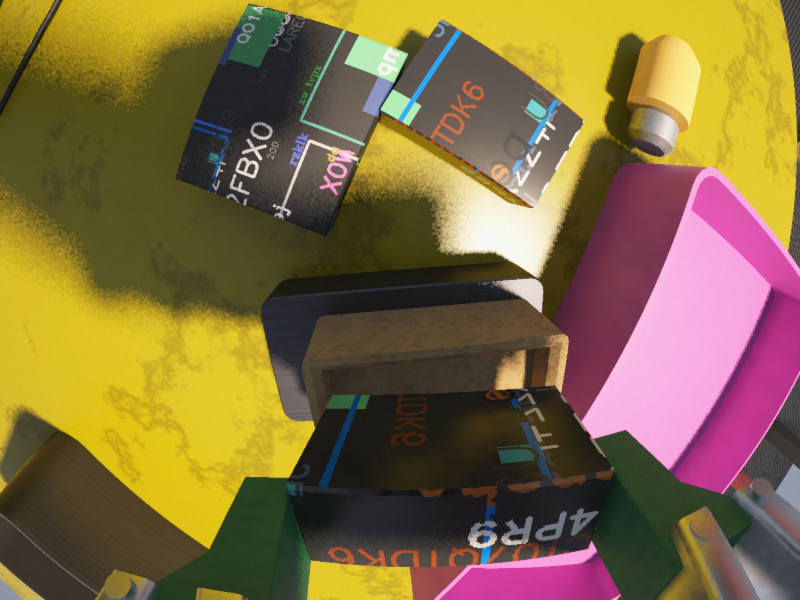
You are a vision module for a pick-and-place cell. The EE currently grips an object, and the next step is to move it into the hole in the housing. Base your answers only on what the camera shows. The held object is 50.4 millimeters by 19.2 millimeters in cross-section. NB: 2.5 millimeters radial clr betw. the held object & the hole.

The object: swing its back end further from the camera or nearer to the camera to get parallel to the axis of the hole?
Further

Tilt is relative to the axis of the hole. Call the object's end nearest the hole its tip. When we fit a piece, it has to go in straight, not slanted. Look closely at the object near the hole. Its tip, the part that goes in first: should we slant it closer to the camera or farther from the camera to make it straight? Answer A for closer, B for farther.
A
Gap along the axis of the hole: 6 mm
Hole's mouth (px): (442,407)

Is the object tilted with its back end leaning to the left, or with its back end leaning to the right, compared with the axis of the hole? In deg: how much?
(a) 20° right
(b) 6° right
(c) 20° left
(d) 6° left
d

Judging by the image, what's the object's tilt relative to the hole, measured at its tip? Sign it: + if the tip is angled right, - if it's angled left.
6°
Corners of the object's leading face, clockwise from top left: (336,396), (551,386), (543,450), (346,458)

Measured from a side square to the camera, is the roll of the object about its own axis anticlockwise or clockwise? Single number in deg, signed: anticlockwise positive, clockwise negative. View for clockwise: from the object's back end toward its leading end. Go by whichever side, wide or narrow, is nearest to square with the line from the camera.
-3
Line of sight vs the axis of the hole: 38°

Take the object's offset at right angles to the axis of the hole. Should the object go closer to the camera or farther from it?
Closer

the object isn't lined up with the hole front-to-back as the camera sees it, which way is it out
back, away from the camera
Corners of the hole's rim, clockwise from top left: (320,374), (553,350), (541,427), (336,452)

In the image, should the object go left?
No
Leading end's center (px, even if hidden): (445,428)
